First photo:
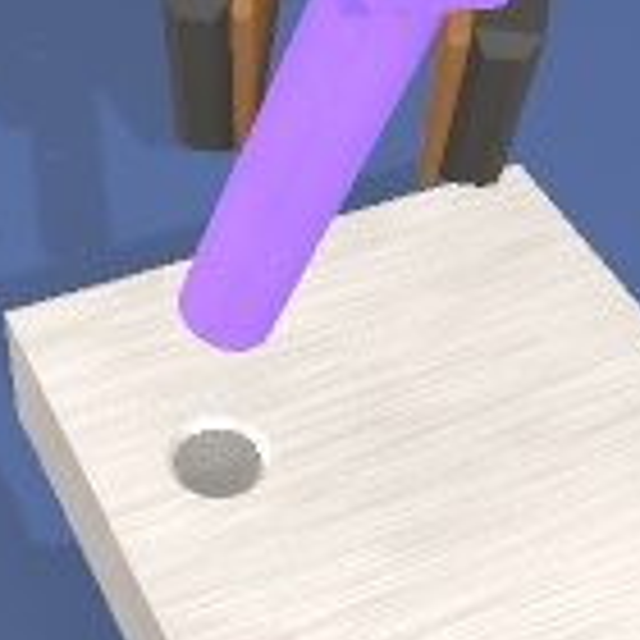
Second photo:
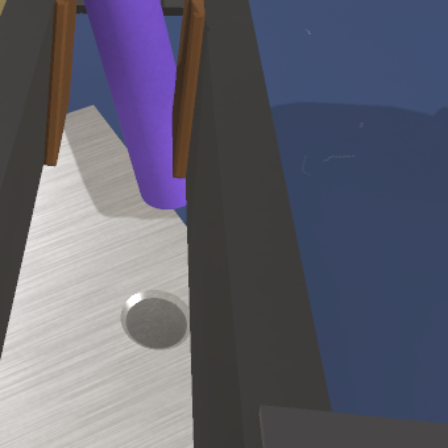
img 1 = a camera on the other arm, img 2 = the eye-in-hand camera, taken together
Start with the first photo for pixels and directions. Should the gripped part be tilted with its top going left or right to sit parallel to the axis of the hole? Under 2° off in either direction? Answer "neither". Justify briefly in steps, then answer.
Leading end at (221, 318)
30 mm back along its center line: (336, 87)
If it were straight, that would be at (234, 54)
The difference has a component of 103.9 px right
At about 12.56 px/mm, that's 103.9 / 12.56 = 8.3 mm
Its top leans asin(8.3 / 30) = 16° that way, so its leading end points left
Final answer: Left

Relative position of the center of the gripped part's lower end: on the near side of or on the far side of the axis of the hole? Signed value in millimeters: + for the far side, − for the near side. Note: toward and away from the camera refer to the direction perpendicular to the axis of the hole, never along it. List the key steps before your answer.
The first photo: leading end at (221, 318), hole at (218, 457)
The second photo: leading end at (173, 191), hole at (156, 319)
Let g be the gap along the axis, d the offset away from the first photo's camera, and s the offset to the right in the first photo
s ≈ -0.4 mm
In the first photo it looks 13.3 mm out along the axis: 0.62 g + 0.78 d = 13.3
In the second photo it looks 19.0 mm out along the axis: 0.59 g - 0.79 d - 0.16 s = 19.0
Solving: g = 26.6 mm, d = -4.1 mm
Final answer: -4.1

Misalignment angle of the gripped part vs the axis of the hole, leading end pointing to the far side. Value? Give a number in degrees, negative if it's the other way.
4

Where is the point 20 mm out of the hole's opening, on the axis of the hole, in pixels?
(224, 334)

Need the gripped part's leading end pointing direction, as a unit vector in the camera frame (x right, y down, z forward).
[-0.31, 0.51, 0.80]

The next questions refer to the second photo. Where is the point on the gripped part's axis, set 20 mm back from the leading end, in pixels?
(146, 91)

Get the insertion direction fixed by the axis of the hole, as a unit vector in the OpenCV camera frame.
[-0.05, 0.72, 0.69]

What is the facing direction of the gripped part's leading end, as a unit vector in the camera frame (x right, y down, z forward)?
[0.23, 0.74, 0.63]

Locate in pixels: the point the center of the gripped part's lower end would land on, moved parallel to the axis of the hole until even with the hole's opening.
(157, 299)

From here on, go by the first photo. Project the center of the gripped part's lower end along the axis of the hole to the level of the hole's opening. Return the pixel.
(214, 485)

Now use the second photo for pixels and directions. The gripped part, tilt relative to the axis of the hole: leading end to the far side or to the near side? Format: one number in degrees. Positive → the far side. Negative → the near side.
0
